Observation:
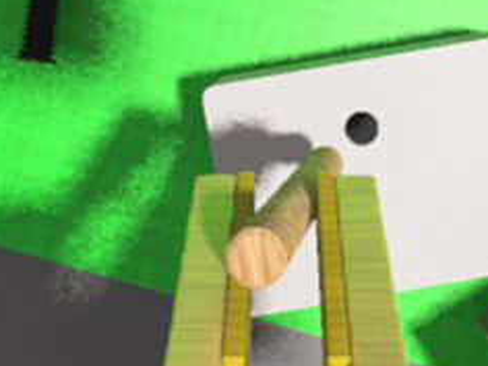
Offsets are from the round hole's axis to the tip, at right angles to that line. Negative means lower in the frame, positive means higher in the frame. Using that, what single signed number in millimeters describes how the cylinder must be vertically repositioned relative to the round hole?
+4.3 mm

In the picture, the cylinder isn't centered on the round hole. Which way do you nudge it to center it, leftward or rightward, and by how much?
Rightward, 8.1 mm

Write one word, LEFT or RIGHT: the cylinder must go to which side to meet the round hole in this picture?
RIGHT

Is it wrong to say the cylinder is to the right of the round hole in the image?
Yes

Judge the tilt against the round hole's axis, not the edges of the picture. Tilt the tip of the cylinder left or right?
Left

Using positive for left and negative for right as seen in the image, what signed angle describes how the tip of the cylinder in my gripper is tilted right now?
-9°
